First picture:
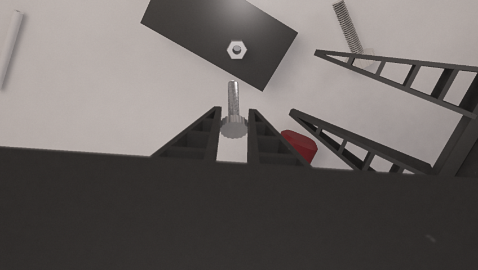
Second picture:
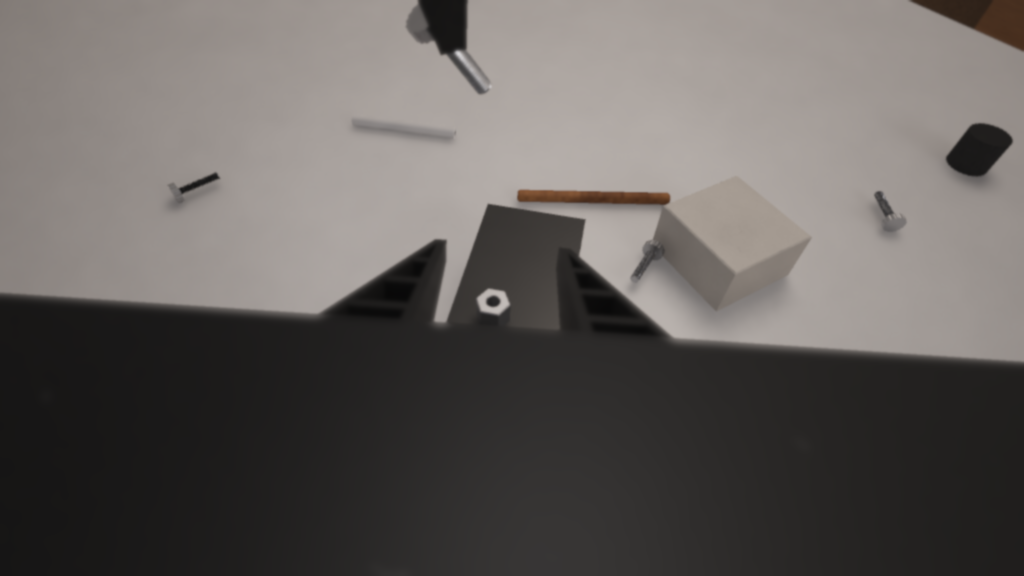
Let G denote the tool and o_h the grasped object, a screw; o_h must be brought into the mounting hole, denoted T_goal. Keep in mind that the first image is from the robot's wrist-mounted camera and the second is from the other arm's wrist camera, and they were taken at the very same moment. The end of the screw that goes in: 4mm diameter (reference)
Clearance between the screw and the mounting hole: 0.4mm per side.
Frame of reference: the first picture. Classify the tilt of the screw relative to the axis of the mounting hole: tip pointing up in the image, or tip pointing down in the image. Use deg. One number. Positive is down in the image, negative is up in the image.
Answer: -32

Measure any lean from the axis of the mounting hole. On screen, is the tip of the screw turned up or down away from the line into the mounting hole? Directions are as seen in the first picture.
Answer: up

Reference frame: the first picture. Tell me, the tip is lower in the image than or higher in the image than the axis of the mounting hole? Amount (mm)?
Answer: Lower, 1.4 mm

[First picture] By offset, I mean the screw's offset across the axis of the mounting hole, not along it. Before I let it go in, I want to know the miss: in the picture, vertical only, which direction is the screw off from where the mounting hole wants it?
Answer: Down

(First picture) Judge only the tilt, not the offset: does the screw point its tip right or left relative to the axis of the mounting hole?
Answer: Left

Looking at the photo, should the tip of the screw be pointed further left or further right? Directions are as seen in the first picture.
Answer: It should be pointed further right.
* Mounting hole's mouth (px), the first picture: x=236, y=50
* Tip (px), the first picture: x=233, y=83
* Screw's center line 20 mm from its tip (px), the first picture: x=234, y=126
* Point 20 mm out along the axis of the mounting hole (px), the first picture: x=236, y=55
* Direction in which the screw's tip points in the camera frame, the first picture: [-0.03, -0.81, 0.59]
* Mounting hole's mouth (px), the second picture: x=493, y=301
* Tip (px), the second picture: x=484, y=87
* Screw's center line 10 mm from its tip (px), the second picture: x=459, y=56
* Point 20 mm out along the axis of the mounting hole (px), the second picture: x=492, y=262
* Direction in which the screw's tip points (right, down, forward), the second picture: [0.49, 0.38, 0.79]
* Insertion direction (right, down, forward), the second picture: [-0.02, 0.62, 0.78]
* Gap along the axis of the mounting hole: 79.5 mm
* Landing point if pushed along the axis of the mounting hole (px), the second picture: x=489, y=301
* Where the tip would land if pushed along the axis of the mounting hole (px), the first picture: x=236, y=52
